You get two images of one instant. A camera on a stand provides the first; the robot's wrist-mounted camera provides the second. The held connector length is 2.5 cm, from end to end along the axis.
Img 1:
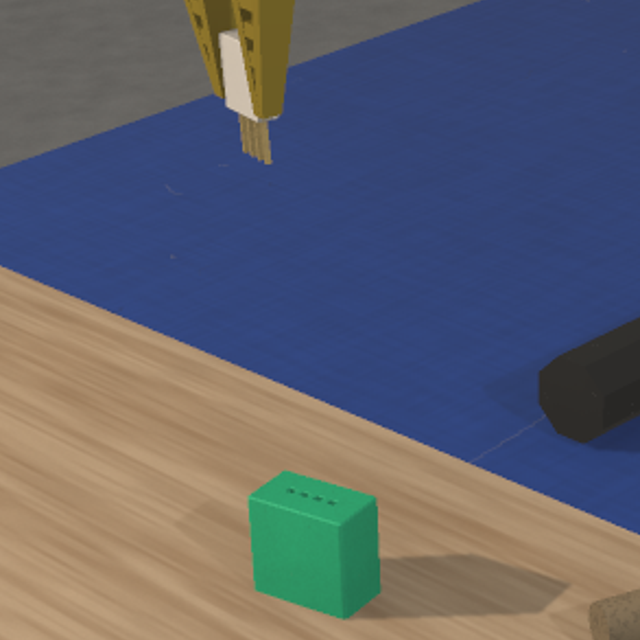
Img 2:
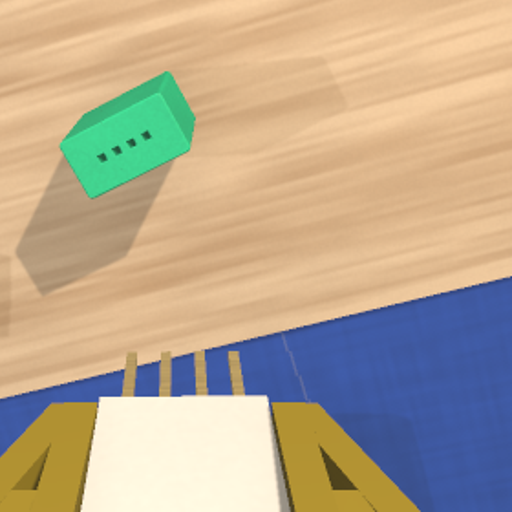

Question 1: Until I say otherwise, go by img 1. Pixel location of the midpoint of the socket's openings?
(311, 496)
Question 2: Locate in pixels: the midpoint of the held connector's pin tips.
(257, 157)
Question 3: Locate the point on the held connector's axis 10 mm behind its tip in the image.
(251, 109)
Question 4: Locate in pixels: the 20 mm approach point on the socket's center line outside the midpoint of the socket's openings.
(306, 410)
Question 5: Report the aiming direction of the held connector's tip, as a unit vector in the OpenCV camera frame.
[0.12, 0.89, 0.44]
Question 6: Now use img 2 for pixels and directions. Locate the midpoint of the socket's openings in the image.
(124, 147)
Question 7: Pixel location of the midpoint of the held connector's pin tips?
(182, 355)
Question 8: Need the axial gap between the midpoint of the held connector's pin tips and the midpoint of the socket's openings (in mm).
69.6 mm
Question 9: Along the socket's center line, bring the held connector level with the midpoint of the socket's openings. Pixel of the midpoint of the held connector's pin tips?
(204, 149)
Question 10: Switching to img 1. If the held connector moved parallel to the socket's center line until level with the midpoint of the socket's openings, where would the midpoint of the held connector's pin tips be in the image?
(277, 464)
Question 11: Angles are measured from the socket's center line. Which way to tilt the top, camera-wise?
Toward the camera.
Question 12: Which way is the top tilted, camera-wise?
Away from the camera.
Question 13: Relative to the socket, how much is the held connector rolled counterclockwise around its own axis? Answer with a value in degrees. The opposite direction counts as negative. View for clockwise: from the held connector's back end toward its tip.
-28.3
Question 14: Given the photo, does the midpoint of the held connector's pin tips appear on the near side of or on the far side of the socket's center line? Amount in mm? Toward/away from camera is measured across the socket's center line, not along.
Far side, 15.2 mm
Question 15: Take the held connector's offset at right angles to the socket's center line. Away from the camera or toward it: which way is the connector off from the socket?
away
